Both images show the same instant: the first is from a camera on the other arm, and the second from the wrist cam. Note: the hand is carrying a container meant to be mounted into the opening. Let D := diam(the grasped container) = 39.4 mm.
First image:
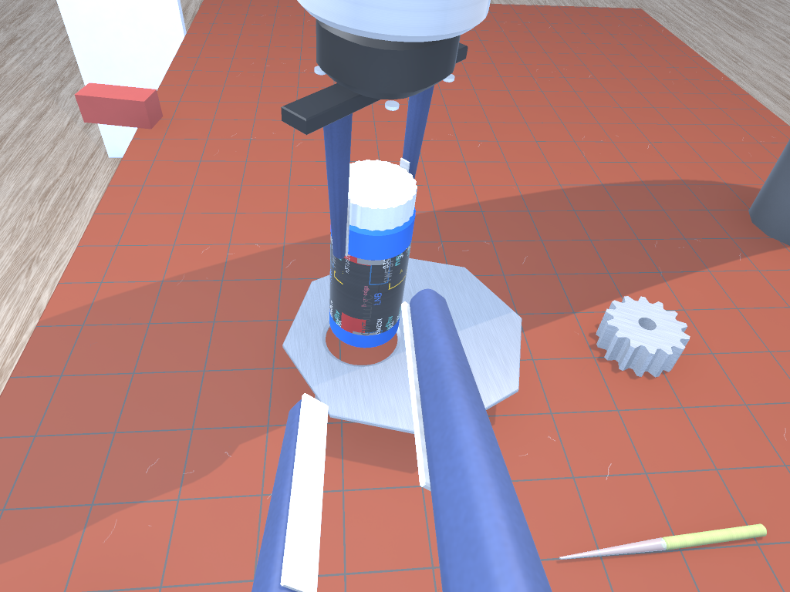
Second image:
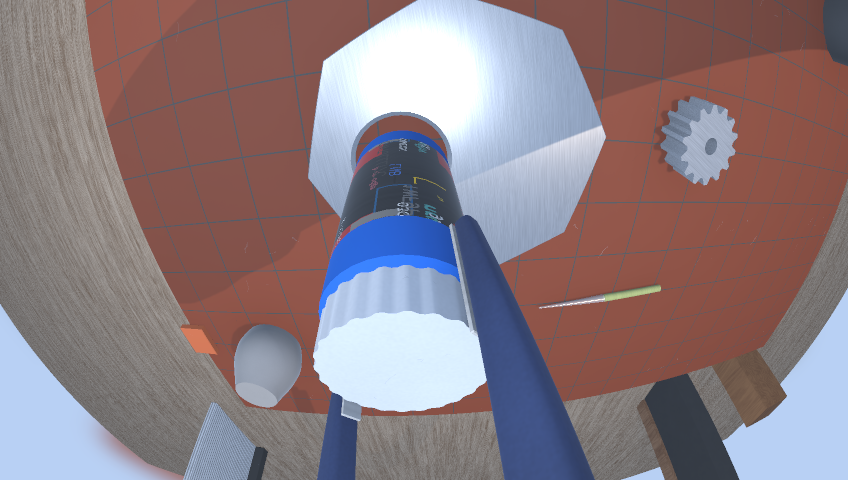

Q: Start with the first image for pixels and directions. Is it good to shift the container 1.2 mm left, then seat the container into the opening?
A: No. Swing the container's tail end 2° left and 3° farther from the camera, pivoting on its leading end. Then make that move, and guide it straight in.
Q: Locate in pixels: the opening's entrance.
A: (361, 335)
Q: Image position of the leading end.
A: (364, 322)
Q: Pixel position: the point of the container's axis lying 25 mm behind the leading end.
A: (366, 292)
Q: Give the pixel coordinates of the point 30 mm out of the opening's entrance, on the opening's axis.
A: (362, 299)
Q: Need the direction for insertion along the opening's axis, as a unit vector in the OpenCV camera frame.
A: [-0.05, 0.72, 0.69]
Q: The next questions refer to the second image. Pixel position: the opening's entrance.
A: (401, 161)
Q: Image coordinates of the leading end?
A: (402, 173)
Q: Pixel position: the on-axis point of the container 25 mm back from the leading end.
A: (402, 201)
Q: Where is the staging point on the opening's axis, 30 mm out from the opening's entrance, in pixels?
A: (397, 187)
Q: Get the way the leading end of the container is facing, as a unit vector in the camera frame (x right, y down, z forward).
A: [-0.05, -0.58, 0.81]
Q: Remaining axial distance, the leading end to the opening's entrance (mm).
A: 12.3 mm
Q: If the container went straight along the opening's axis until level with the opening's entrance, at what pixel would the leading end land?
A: (403, 163)
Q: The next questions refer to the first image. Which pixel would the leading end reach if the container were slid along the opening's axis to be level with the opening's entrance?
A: (363, 337)
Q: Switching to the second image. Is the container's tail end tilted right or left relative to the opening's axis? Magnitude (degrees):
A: 3° right
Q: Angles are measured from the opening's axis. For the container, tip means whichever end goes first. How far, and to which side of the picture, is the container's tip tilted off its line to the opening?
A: 3° to the left
